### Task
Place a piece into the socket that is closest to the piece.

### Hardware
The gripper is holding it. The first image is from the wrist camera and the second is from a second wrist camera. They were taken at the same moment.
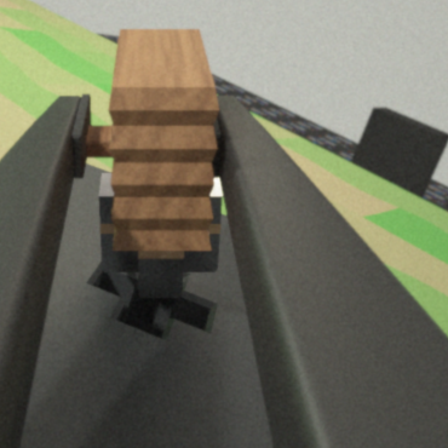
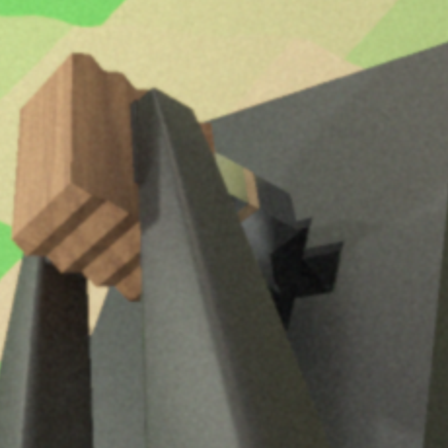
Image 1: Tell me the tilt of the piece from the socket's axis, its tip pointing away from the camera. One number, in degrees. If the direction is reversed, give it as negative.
12
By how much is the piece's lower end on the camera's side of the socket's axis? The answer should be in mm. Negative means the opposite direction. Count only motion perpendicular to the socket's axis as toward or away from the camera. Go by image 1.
-2.0
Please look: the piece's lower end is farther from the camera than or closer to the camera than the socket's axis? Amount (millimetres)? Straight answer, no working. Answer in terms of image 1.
Farther, 2.0 mm
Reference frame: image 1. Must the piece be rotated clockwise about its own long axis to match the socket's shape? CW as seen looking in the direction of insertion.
Yes
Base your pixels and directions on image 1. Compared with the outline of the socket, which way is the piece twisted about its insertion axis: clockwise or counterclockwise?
It's twisted counterclockwise.
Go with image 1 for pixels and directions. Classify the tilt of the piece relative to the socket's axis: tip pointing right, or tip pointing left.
Right
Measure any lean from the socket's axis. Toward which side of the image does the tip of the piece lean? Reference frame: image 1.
Right
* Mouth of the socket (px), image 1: x=153, y=293
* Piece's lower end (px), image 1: x=159, y=260
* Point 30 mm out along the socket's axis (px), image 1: x=202, y=147
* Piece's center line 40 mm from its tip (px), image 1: x=161, y=58
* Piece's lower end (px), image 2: x=251, y=248
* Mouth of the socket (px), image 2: x=273, y=278
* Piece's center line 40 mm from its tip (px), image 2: x=46, y=144
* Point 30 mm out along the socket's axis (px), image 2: x=168, y=157
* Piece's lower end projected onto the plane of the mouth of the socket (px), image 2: x=269, y=270
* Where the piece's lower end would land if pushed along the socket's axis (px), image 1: x=150, y=286
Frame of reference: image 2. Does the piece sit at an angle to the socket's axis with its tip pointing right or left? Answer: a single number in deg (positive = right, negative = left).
18
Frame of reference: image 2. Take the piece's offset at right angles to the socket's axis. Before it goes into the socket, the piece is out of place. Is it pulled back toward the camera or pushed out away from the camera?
Pushed out
